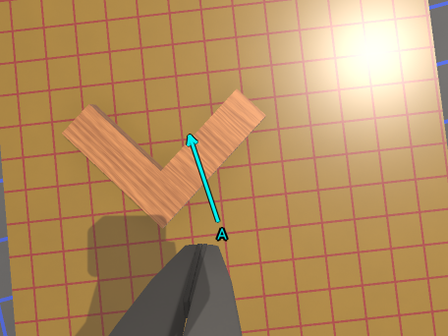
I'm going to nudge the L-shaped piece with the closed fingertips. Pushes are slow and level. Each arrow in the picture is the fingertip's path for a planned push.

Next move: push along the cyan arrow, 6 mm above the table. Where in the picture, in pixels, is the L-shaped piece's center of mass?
(166, 155)

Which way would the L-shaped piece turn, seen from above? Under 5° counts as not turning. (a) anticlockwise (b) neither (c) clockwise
a
